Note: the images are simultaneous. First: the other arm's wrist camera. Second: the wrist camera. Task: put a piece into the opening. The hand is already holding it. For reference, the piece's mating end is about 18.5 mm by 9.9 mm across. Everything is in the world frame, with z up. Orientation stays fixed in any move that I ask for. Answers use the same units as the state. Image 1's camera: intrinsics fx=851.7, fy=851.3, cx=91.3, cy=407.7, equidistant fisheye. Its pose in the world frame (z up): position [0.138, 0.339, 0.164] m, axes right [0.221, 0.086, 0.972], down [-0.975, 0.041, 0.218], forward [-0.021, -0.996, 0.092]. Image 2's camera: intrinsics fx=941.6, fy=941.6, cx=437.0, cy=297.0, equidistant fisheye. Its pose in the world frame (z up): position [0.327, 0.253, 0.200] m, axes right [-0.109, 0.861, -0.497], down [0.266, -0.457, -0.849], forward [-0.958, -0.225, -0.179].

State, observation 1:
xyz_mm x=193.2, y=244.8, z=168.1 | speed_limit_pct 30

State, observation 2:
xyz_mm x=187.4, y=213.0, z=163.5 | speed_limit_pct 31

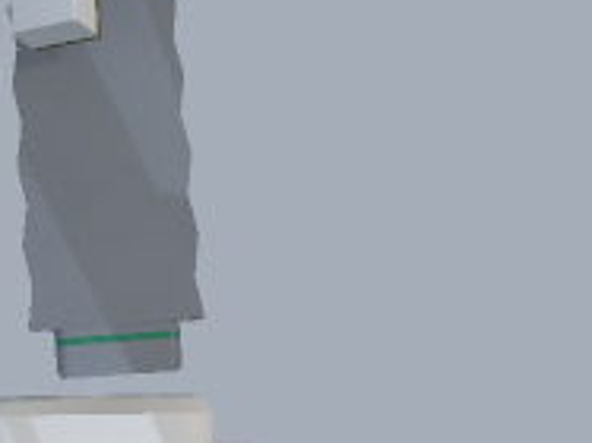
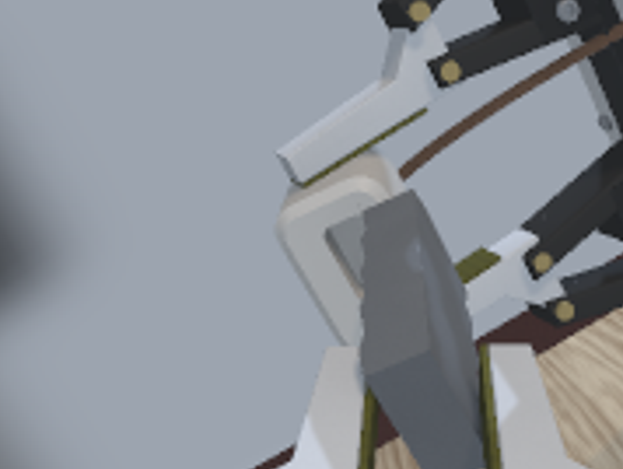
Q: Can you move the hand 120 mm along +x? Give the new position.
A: x=307.4, y=213.0, z=163.5
